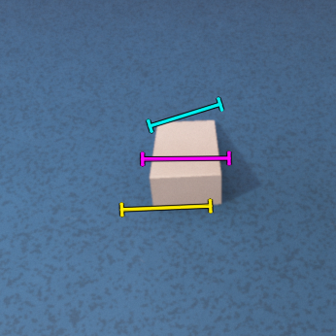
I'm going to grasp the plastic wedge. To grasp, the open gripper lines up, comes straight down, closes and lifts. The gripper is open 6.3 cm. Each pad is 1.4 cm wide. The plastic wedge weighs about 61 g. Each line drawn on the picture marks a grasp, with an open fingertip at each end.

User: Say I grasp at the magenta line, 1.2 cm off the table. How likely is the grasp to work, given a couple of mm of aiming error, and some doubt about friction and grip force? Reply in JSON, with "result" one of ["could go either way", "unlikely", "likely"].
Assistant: {"result": "likely"}
